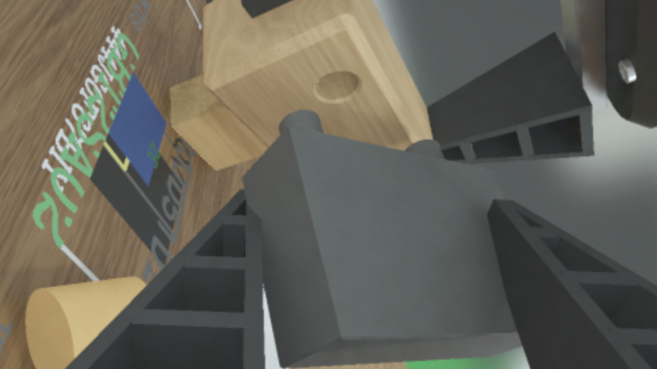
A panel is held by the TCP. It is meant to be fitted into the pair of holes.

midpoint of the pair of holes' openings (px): (367, 130)
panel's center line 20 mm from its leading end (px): (388, 214)
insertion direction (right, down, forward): [-0.03, -0.92, 0.39]
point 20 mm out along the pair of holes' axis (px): (378, 205)
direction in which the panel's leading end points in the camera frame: [-0.17, -0.90, 0.40]
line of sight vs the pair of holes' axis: 56 degrees
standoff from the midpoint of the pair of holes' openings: 5 mm
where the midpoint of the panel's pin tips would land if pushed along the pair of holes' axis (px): (360, 116)
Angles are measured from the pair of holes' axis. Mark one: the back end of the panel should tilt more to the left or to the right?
left
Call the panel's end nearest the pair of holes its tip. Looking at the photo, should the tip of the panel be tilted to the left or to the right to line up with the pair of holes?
To the right.
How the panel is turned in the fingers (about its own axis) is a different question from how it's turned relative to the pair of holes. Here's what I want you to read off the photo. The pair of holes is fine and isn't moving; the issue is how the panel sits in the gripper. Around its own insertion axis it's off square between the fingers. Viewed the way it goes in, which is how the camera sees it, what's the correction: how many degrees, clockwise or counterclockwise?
28 degrees counterclockwise
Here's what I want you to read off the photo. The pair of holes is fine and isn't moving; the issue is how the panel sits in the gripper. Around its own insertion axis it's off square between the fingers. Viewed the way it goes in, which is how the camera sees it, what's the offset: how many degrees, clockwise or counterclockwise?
28 degrees clockwise
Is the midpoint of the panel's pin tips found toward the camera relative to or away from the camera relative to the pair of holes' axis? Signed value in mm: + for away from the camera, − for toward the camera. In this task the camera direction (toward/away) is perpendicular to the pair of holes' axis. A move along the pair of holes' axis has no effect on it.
-6
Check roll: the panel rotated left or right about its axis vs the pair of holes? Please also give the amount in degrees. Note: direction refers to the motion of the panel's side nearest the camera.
left, 29 degrees
